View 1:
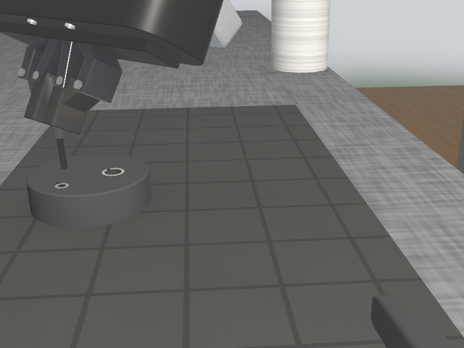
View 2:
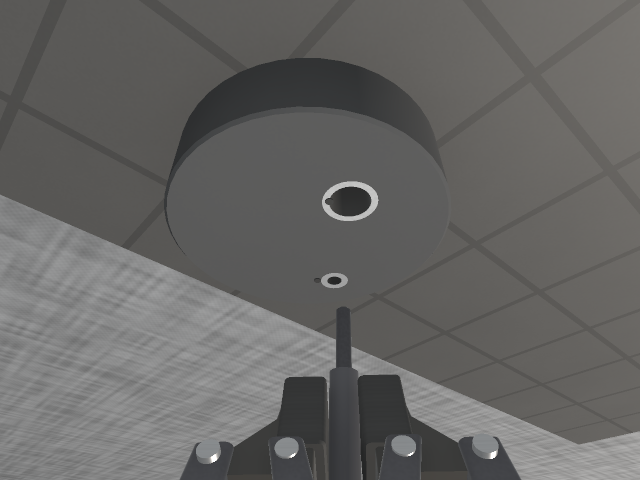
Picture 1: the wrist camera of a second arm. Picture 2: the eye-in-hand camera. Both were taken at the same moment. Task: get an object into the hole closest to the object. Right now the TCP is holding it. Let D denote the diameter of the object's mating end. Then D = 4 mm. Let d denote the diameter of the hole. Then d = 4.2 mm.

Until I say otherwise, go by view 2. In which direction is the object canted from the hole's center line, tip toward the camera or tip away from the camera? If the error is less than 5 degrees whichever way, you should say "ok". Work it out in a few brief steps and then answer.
If it were straight, the object would be seen about 59° from end-on
It's seen about 60° from end-on
Its back end leans 60 - 59 = 1° away from the camera, so its tip points toward the camera
Answer: ok

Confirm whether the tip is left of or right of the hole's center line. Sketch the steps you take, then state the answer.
Tip at (343, 309), hole at (334, 280)
Gap along the axis ≈ 10.5 mm
Pushed straight in, it lands at (341, 277)
Its miss has a component of 7.5 px right
Scale that way ≈ 3.47 px/mm
Offset = 7.5 / 3.47 = 2.2 mm
Answer: right

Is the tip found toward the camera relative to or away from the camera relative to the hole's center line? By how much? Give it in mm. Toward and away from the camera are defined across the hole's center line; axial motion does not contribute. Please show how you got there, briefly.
View 2: tip at (343, 309), hole at (334, 280)
View 1: tip at (64, 168), hole at (61, 185)
Let g be the gap along the axis, d the offset away from view 2's camera, and s the offset to the right in view 2
s ≈ 2.2 mm
In view 2 it looks 7.8 mm out along the axis: 0.82 g + 0.57 d - 0.01 s = 7.8
In view 1 it looks 2.4 mm across the axis (right is positive): -0.85 d + 0.52 s = 2.4
Solving: g = 10.6 mm, d = -1.5 mm
Answer: toward, 1.5 mm

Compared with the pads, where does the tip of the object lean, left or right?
right

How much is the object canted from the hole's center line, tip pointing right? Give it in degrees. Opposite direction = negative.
2

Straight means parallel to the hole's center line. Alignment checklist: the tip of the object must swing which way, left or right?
left
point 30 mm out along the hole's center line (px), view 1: (55, 134)
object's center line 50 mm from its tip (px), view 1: (49, 77)
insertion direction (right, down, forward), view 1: [0.01, 0.93, 0.36]
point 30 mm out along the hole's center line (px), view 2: (337, 380)
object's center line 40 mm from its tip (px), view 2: (344, 470)
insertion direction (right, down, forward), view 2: [0.00, -0.77, 0.64]
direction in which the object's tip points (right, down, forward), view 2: [0.03, -0.79, 0.61]
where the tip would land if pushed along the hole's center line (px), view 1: (66, 185)
